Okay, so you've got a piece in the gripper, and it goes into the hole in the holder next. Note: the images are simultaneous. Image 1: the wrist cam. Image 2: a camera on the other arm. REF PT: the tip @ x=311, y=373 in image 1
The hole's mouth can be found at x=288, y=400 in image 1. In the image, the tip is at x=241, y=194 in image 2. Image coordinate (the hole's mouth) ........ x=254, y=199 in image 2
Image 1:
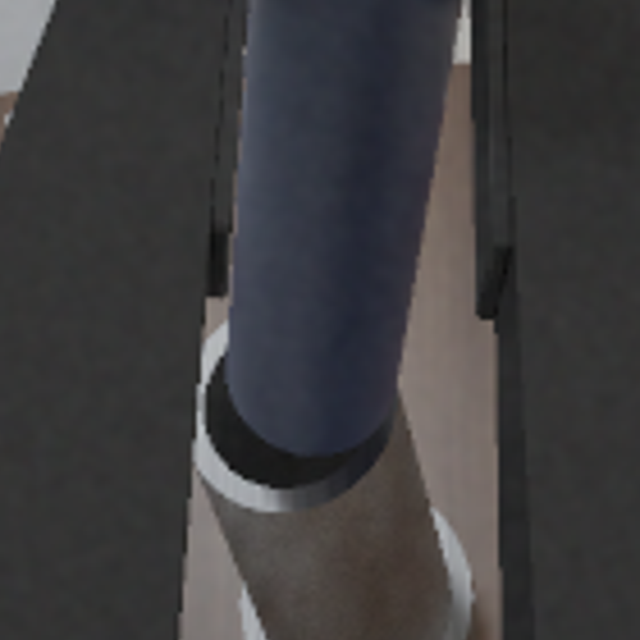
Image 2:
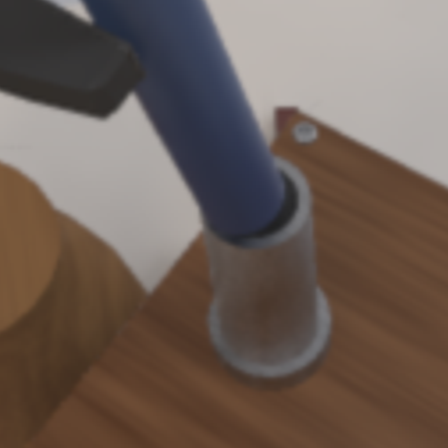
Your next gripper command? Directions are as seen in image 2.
Tilt the piece's tail end 8° right and 9° to the far side, pivoting on its tip. Shift the piece 2.0 mm right and 2.0 mm to the far side. Then slide it straight in.
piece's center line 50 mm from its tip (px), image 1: x=351, y=29
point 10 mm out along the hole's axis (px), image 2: x=249, y=165
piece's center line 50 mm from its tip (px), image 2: x=168, y=48
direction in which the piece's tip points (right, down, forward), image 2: [0.26, 0.58, 0.77]
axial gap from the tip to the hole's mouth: 4.9 mm
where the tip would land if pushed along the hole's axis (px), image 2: x=244, y=210
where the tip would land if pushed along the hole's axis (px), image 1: x=320, y=401
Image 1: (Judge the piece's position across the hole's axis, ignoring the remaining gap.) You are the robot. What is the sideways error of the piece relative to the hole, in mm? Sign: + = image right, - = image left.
+2.6 mm
